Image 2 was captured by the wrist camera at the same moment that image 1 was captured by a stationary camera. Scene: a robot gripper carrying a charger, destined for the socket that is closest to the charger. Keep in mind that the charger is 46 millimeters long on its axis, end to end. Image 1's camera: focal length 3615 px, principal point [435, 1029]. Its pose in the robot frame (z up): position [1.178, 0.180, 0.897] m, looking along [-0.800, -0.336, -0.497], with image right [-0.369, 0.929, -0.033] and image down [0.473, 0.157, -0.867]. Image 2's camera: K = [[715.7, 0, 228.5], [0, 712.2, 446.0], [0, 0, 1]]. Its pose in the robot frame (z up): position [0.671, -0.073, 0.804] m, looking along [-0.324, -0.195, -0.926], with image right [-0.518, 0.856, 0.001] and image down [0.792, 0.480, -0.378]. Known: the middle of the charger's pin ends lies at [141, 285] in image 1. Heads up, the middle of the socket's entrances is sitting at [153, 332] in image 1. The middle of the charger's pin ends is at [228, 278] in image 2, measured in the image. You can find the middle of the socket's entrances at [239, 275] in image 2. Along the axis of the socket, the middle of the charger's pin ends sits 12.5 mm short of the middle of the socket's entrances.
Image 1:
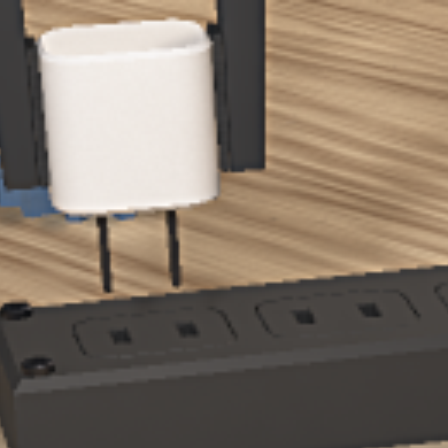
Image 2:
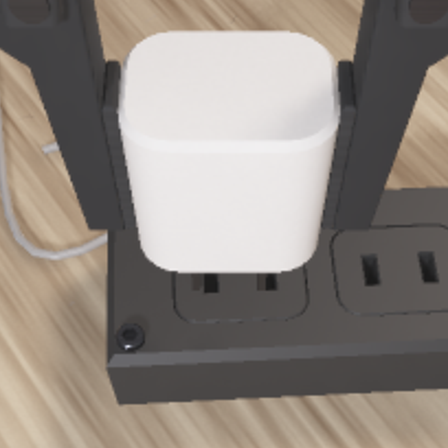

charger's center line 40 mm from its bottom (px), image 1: [125, 69]
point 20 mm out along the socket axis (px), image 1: [146, 229]
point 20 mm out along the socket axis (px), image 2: [240, 213]
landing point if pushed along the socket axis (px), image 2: [228, 313]
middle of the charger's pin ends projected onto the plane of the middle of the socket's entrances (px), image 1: [146, 350]
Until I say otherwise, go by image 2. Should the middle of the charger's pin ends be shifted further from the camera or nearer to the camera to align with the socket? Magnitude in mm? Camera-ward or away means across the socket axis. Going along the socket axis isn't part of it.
further, 9.7 mm
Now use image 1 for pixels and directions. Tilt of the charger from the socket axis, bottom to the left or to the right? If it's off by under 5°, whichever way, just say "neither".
neither
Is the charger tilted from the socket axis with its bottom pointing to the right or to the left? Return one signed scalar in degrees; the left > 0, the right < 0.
0
